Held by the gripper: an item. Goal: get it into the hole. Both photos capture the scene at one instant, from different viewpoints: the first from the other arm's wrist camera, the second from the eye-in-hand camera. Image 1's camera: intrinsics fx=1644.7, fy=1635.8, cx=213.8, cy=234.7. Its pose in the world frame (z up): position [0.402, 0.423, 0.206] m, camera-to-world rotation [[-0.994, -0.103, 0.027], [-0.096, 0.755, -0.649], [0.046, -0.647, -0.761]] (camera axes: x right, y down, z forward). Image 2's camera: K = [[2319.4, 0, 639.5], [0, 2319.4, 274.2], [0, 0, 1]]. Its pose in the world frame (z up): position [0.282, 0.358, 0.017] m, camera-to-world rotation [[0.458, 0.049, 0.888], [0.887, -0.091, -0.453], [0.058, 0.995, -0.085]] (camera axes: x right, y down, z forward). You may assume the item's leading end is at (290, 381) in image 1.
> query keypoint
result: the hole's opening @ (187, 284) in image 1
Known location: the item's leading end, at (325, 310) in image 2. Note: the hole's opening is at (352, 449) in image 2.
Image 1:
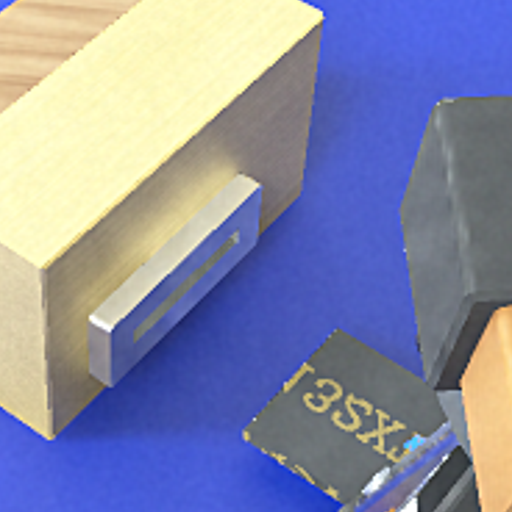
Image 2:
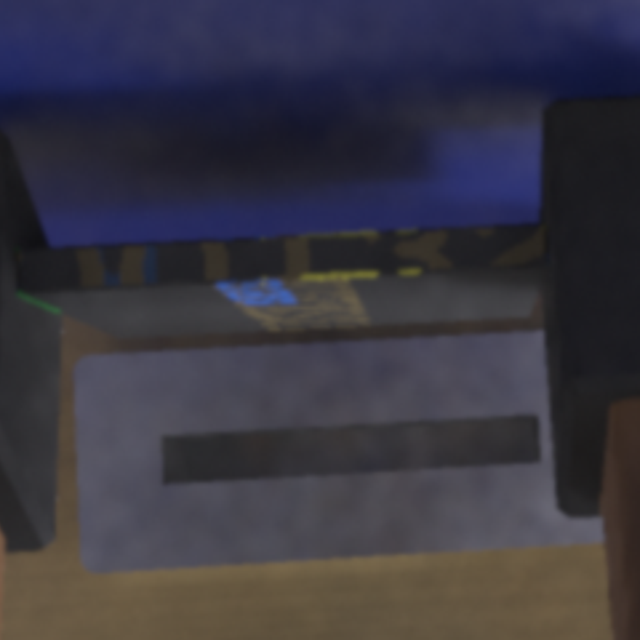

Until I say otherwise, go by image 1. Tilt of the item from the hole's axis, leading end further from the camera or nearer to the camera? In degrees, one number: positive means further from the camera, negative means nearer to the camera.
0

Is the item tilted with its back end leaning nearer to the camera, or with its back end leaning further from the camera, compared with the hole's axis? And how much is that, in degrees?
0°

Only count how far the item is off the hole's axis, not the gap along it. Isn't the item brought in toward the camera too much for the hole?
No

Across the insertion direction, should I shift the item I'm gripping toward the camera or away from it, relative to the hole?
I should shift it toward the camera.

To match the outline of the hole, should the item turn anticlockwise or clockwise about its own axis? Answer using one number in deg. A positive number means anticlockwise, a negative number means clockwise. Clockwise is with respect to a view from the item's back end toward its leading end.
0
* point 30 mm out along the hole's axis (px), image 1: (354, 388)
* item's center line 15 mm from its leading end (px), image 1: (374, 434)
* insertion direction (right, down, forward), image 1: [-0.80, -0.48, 0.36]
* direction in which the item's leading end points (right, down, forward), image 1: [-0.80, -0.48, 0.36]
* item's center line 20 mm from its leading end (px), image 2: (302, 280)
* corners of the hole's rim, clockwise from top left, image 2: (161, 435), (538, 413), (541, 462), (163, 484)
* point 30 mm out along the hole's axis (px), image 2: (327, 440)
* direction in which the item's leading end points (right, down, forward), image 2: [-0.08, 0.09, 0.99]
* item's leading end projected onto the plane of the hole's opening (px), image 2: (341, 331)
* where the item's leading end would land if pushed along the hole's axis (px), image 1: (187, 315)

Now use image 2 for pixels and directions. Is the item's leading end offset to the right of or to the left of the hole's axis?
left
